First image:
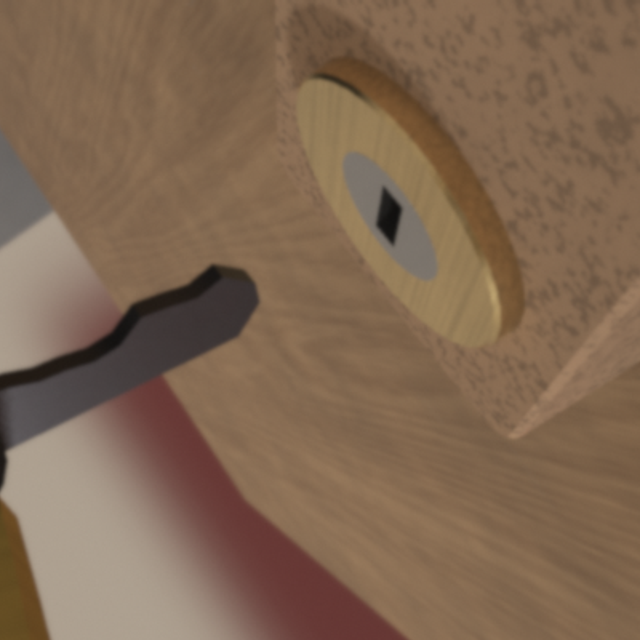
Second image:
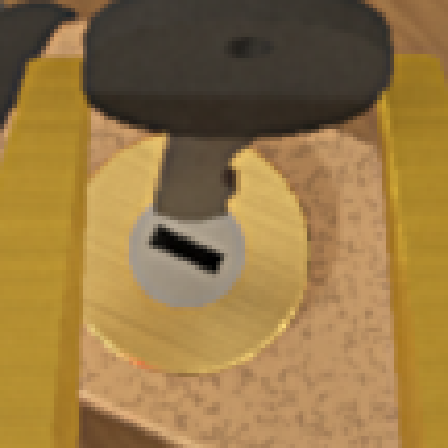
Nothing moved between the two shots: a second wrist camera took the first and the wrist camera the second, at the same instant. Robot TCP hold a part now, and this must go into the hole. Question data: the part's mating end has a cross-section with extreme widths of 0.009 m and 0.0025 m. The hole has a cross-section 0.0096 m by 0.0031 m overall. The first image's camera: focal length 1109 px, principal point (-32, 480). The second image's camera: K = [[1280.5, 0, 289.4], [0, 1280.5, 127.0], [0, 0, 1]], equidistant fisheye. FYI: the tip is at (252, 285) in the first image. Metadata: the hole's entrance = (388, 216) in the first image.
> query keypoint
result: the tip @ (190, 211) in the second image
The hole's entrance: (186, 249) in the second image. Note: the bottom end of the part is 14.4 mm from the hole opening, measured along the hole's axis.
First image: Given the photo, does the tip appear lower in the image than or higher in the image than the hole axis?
Higher
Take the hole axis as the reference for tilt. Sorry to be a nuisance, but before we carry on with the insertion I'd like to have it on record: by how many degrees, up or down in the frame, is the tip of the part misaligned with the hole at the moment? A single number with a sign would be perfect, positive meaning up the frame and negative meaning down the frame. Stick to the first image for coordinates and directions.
-8°
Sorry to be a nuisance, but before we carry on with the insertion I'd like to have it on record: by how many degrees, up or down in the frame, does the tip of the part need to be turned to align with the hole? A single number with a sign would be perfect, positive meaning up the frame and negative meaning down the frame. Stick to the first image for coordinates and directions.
+8°
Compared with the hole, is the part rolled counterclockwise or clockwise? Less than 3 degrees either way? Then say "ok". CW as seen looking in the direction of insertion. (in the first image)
Counterclockwise
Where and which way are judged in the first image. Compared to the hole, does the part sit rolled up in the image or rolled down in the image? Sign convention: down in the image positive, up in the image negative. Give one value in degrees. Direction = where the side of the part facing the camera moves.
-25
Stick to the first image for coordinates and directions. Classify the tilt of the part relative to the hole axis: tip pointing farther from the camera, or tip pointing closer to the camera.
Farther
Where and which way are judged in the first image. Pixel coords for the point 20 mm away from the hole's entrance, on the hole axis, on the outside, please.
(216, 332)
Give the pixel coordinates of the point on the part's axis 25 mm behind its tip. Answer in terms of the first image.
(29, 397)
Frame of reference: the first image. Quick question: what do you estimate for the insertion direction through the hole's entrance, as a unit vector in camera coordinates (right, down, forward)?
[0.82, -0.55, -0.12]
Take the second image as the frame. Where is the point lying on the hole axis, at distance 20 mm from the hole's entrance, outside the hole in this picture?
(180, 214)
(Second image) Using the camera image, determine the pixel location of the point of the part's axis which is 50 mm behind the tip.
(247, 30)
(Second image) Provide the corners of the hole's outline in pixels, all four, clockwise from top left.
(157, 223), (225, 254), (215, 276), (147, 244)
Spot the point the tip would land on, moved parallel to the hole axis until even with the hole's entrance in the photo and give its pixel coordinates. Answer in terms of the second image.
(194, 237)
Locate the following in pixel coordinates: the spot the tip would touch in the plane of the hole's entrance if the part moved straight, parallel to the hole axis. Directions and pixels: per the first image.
(377, 201)
